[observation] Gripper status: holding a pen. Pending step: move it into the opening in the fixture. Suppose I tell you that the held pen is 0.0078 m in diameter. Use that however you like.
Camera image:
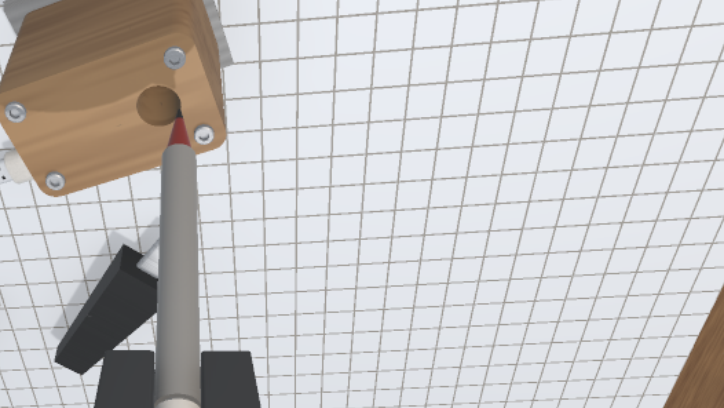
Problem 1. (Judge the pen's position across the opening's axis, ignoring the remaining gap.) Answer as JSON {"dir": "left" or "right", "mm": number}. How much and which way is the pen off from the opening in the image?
{"dir": "right", "mm": 5.0}
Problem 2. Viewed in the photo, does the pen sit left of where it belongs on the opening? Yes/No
No
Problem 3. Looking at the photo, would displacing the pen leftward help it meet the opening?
Yes
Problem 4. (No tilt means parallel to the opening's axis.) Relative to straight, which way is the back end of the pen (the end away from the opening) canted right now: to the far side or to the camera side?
Far side
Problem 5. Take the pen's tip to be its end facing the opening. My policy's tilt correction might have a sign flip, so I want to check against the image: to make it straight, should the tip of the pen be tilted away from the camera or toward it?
The tip should be tilted away from the camera.
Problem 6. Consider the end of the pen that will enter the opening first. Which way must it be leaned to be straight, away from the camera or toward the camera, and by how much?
Away from the camera, 5°
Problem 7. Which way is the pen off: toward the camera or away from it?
Toward the camera, 2.9 mm.
